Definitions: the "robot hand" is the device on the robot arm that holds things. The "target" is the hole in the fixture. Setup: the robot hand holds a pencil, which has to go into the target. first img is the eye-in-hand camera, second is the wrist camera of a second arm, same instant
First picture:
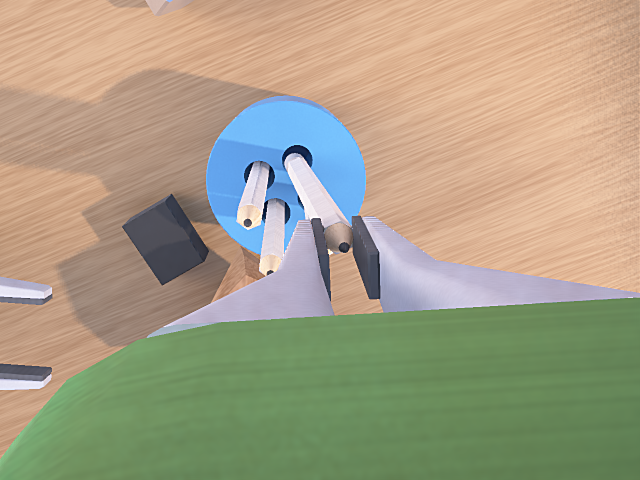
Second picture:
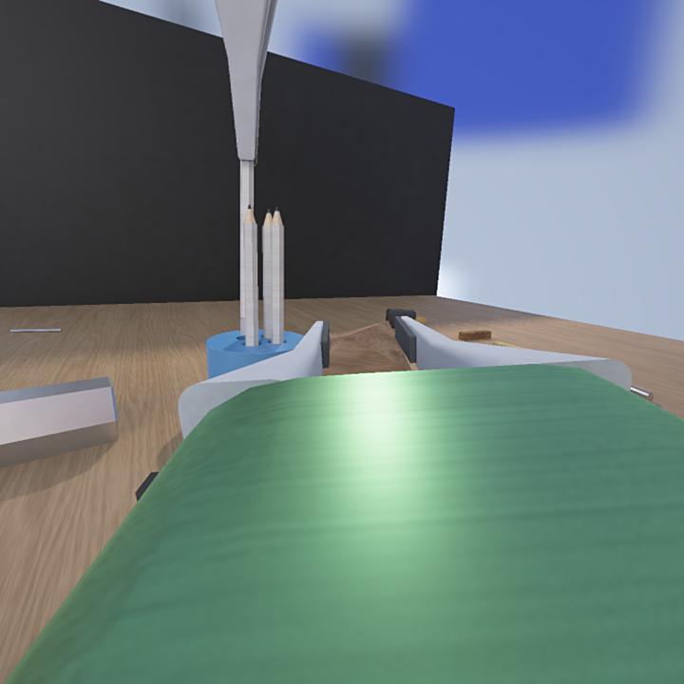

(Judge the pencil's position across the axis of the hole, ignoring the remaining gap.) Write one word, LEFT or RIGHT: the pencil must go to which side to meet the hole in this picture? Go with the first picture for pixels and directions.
RIGHT
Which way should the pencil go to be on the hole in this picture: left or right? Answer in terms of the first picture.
right
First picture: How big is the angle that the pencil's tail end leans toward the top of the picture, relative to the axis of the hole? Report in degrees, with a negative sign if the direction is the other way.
-1
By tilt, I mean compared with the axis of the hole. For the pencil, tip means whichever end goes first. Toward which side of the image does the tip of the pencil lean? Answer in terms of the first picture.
Left
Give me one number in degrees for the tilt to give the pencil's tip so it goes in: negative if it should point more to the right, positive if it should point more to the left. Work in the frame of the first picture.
-5°
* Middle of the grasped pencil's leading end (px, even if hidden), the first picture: (294, 163)
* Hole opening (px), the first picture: (297, 160)
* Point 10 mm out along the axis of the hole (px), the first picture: (297, 163)
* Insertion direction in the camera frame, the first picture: [-0.04, -0.27, 0.96]
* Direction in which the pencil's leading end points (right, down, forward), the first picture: [-0.12, -0.28, 0.95]
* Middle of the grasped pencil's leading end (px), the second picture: (246, 335)
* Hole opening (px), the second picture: (245, 337)
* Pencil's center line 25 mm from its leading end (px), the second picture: (246, 301)
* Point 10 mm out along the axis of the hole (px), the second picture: (245, 324)
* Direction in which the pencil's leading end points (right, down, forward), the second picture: [-0.04, 0.99, 0.15]
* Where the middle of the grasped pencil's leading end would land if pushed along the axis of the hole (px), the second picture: (246, 338)
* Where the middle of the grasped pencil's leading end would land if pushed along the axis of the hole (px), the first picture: (294, 162)
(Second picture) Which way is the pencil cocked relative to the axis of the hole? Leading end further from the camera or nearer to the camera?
Nearer
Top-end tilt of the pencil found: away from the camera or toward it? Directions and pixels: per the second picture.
The top end is tilted 4° away from the camera.
